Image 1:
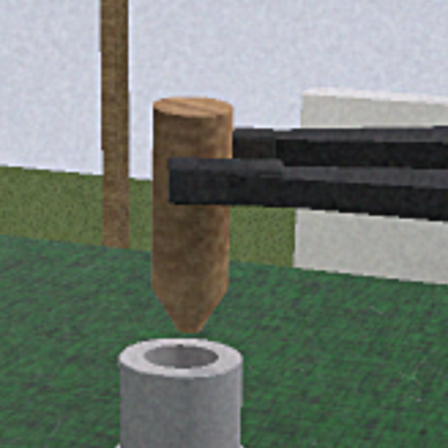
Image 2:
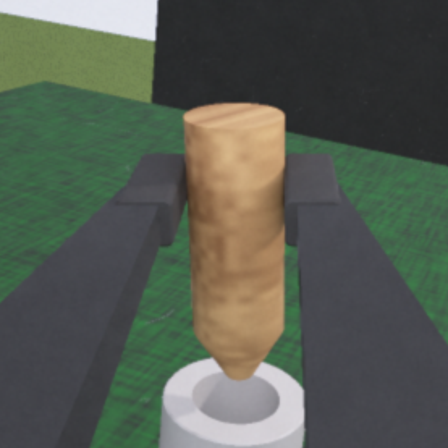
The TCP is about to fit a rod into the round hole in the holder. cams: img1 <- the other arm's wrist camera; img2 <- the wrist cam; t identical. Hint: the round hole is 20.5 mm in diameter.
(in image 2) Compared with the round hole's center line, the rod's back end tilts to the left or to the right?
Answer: left

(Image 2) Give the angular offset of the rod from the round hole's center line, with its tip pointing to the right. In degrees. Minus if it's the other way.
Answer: +7

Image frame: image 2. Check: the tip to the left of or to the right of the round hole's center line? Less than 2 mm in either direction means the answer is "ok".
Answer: ok

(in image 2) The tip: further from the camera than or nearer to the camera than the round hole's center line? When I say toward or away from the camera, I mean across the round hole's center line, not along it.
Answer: nearer

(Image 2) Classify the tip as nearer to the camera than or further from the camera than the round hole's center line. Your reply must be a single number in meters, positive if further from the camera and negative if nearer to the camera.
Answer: -0.002
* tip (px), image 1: (189, 328)
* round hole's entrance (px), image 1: (181, 356)
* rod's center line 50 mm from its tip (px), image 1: (192, 145)
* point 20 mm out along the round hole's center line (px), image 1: (181, 284)
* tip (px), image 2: (239, 372)
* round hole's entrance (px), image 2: (236, 396)
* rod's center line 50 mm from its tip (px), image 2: (235, 161)
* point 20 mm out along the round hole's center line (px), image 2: (244, 320)
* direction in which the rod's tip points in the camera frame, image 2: [0.00, 0.94, 0.34]
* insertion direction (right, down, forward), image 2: [-0.11, 0.94, 0.33]
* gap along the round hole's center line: 0.008 m
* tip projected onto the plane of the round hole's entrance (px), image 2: (236, 401)
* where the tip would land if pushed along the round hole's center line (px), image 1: (188, 356)
